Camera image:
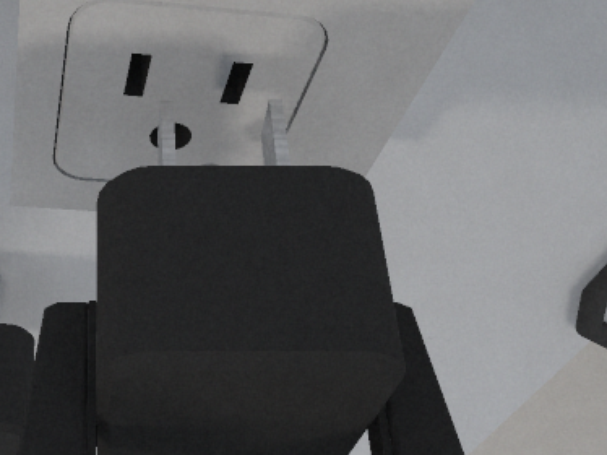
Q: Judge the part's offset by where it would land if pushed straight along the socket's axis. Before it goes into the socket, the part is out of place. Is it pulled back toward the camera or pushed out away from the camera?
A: Pulled back
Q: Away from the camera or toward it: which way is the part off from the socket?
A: toward
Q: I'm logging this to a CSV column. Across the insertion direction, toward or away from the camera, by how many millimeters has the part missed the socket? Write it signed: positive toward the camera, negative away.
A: 1.6
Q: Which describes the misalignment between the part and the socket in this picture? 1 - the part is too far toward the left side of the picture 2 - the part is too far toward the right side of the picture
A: 2
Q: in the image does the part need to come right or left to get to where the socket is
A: left
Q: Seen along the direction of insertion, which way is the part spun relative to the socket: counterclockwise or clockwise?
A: It's spun counterclockwise.
